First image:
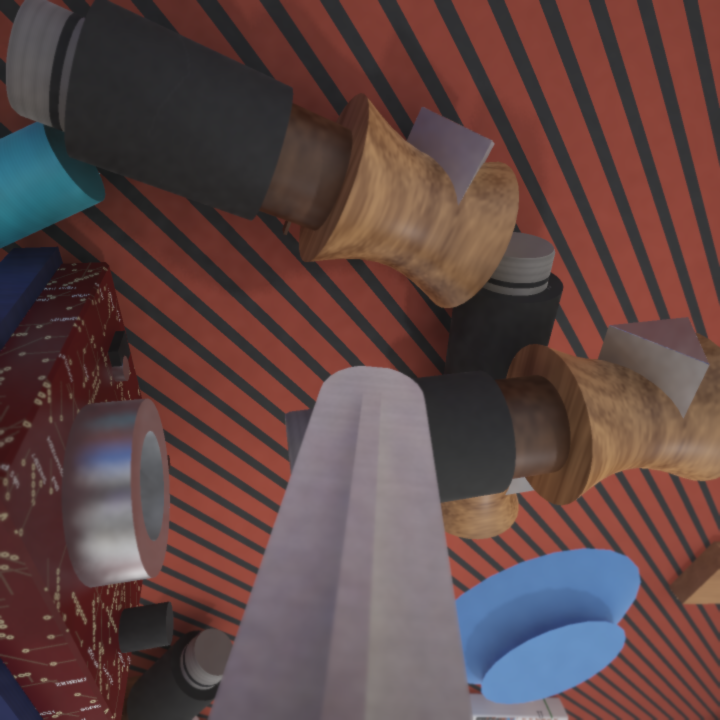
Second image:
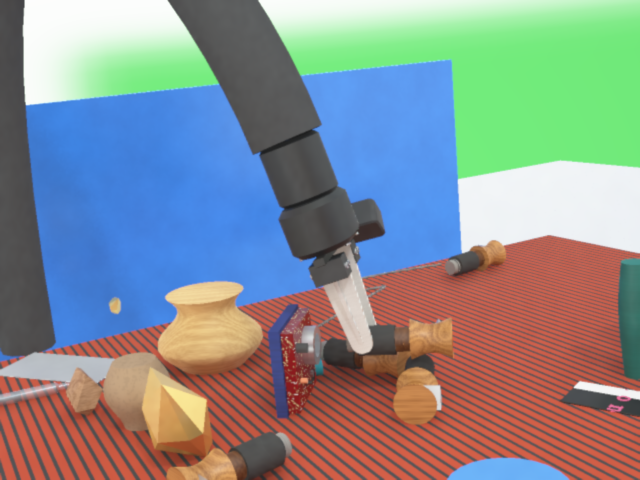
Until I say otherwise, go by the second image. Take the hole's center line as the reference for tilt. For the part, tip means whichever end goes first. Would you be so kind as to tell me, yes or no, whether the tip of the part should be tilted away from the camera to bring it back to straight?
Yes
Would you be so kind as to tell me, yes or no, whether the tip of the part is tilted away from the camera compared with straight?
No
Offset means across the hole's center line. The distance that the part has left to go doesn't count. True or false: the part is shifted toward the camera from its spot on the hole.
False
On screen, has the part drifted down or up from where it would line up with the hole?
Up
